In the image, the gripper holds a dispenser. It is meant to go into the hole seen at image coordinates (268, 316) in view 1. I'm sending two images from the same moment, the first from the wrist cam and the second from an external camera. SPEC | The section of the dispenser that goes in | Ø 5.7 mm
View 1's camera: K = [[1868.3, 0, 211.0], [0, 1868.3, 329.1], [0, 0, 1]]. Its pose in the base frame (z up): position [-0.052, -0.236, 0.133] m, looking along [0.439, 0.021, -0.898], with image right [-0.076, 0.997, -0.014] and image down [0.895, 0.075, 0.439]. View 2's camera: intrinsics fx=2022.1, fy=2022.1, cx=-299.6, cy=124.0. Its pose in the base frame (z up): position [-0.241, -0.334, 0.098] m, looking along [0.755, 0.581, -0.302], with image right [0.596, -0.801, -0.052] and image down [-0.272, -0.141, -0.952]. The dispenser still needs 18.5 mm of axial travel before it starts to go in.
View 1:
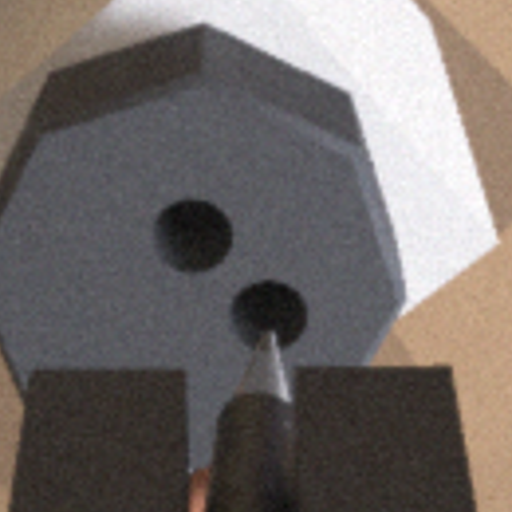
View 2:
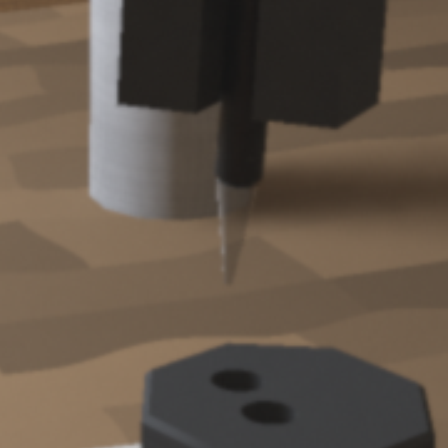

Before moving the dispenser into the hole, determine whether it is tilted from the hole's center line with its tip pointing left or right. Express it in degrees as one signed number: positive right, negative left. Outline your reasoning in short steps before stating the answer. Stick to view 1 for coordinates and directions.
Tip at [268, 337]
20 mm back along its center line: [256, 448]
If it were straight, that would be at [271, 448]
The difference has a component of 14.9 px left
At about 12.57 px/mm, that's 14.9 / 12.57 = 1.2 mm
Its rear end leans asin(1.2 / 20) = 3° that way, so its tip points right
=> +3
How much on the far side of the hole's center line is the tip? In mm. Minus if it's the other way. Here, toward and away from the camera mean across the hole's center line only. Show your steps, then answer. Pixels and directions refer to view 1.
View 1: tip at [268, 337], hole at [268, 316]
View 2: tip at [228, 283], hole at [237, 380]
Let g be the gap along the axis, d the offset away from view 1's camera, and s the offset to the right in view 1
s ≈ -0.1 mm
In view 1 it looks 1.8 mm out along the axis: 0.43 g + 0.9 d = 1.8
In view 2 it looks 14.0 mm out along the axis: 0.91 g + 0.4 d + 0.11 s = 14.0
Solving: g = 18.4 mm, d = -6.8 mm
=> -6.8
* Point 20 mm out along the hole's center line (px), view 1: [271, 412]
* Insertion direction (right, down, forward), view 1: [0.01, -0.44, 0.90]
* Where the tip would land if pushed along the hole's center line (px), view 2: [224, 398]
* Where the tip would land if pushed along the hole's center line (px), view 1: [265, 253]
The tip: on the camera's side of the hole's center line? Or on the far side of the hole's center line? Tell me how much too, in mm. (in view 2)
Camera's side, 6.6 mm
